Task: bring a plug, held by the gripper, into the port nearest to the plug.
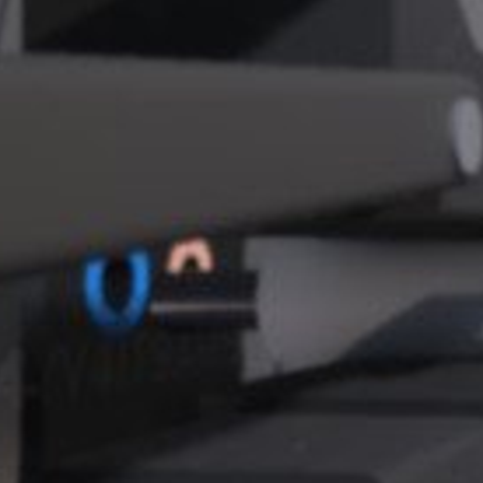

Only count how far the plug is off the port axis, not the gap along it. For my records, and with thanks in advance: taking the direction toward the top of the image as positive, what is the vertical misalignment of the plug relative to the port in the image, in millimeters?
-1.8 mm
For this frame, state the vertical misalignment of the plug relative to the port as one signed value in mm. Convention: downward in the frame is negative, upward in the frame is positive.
-1.8 mm
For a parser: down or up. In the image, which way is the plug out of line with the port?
down
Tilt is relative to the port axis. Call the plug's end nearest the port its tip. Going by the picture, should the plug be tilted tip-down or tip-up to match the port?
tip-up
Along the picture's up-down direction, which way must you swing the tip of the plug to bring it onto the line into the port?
Upward
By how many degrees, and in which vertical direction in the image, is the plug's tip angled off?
2° down
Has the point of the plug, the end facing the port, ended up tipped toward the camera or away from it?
Toward the camera
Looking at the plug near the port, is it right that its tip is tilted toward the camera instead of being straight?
Yes
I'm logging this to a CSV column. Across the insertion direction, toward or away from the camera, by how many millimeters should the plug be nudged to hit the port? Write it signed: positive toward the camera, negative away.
-3.6
